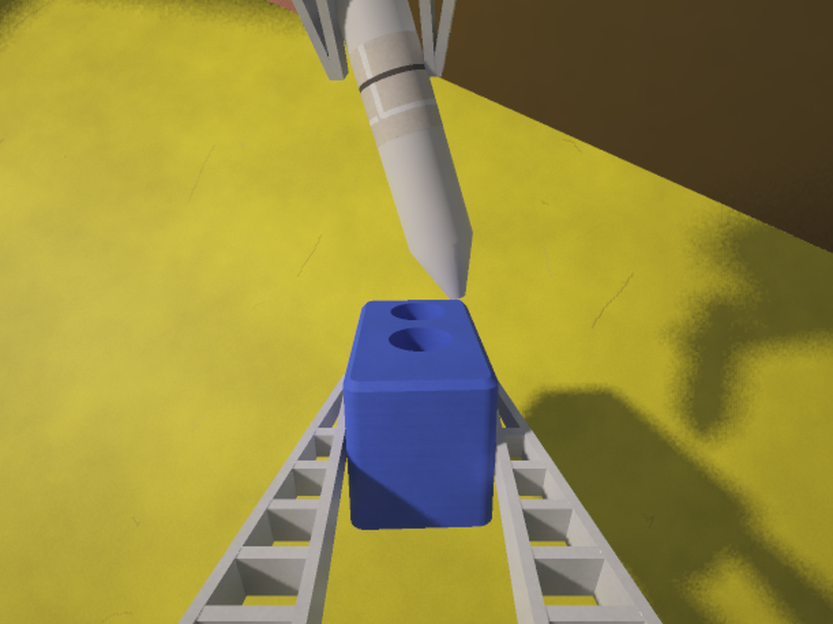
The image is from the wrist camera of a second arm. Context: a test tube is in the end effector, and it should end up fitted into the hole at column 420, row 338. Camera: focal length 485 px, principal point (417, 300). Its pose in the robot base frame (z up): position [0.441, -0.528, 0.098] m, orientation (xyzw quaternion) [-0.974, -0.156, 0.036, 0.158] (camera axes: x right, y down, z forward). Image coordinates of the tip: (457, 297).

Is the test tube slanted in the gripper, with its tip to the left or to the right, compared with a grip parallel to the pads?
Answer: right
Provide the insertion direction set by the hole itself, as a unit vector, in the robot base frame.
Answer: [0.25, -0.77, -0.59]
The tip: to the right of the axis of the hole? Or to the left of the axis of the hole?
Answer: right
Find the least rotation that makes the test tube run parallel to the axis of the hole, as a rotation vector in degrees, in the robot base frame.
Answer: [1, 11, -14]
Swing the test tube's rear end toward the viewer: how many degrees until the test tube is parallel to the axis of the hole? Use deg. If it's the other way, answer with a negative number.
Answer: 4
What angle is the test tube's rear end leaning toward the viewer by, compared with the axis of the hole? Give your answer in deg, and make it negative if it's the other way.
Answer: -4
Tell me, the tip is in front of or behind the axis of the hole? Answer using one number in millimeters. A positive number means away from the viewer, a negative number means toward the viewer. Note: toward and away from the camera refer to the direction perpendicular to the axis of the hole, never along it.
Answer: -0.5
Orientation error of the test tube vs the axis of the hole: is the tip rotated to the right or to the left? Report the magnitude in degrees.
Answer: 17° right
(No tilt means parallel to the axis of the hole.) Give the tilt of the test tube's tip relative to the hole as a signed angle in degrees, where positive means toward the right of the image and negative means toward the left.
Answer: +17°
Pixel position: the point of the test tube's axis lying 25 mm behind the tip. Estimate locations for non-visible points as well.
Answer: (429, 202)
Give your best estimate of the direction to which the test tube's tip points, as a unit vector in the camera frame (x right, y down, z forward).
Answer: [0.30, 0.93, 0.21]
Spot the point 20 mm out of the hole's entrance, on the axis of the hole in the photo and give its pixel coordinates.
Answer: (420, 265)
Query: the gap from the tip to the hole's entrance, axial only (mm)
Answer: 11.8
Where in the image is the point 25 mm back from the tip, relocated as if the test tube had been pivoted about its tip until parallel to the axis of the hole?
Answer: (459, 198)
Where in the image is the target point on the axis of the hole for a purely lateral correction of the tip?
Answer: (420, 296)
